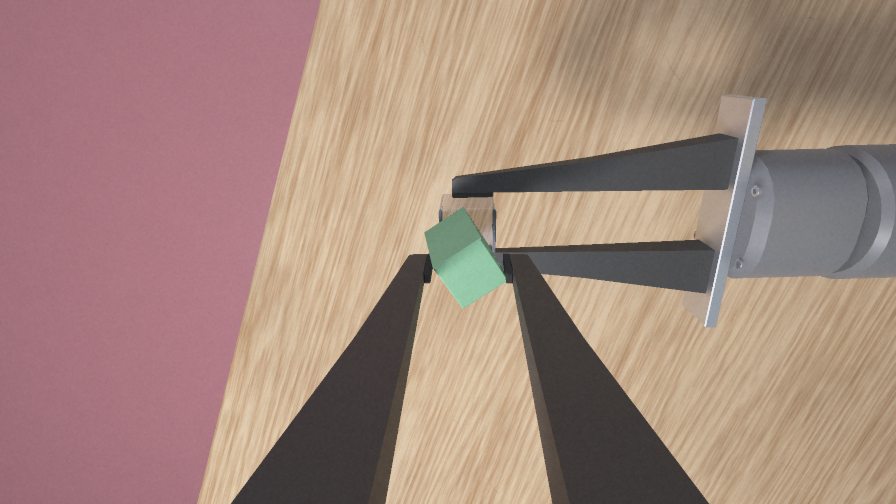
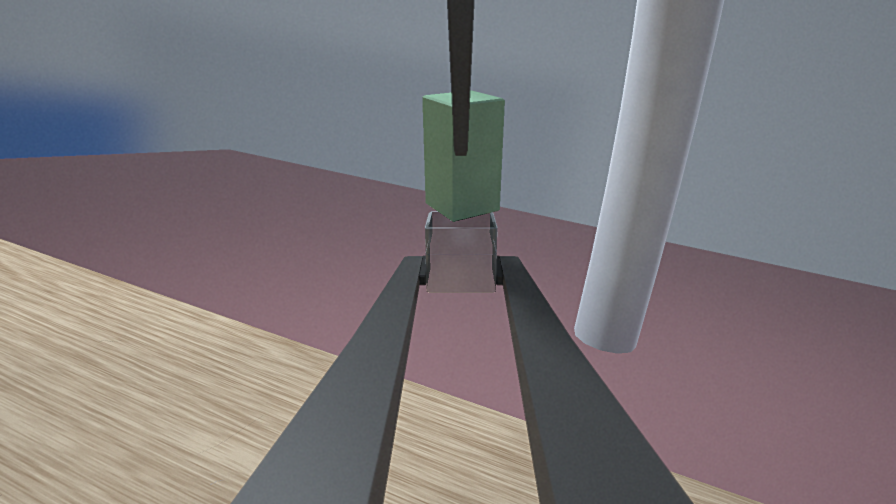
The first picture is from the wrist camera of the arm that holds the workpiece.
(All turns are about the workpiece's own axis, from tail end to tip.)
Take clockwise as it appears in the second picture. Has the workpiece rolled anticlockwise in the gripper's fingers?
yes
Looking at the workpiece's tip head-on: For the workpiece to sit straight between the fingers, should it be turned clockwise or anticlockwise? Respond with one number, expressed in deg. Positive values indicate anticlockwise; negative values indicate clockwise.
32
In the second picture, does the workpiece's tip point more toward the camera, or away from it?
away
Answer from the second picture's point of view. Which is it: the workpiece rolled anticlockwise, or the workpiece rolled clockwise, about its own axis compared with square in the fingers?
anticlockwise
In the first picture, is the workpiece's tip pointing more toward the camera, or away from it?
away
